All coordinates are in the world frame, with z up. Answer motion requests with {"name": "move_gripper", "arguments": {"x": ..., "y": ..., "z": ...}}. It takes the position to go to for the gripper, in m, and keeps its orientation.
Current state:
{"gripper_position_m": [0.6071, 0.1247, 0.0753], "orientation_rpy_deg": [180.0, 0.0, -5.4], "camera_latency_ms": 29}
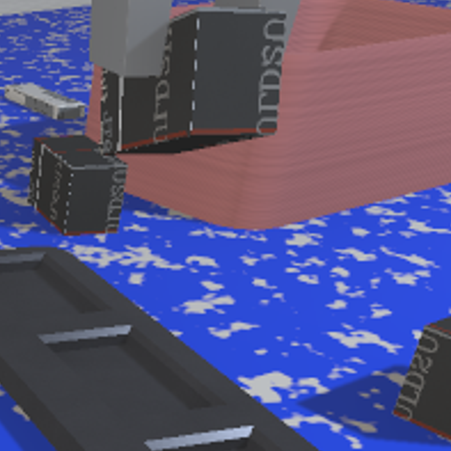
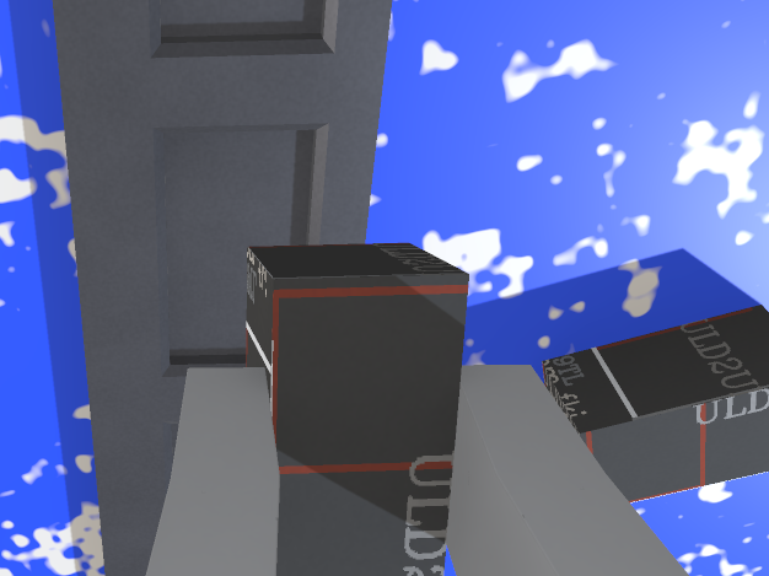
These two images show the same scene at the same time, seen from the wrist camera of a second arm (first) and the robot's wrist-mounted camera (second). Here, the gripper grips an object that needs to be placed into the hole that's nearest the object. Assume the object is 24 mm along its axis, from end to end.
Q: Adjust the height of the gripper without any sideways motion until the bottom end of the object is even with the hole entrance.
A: {"name": "move_gripper", "arguments": {"x": 0.6071, "y": 0.1247, "z": 0.0232}}
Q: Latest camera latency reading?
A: 29 ms
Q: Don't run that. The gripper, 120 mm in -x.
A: {"name": "move_gripper", "arguments": {"x": 0.4871, "y": 0.1247, "z": 0.0753}}
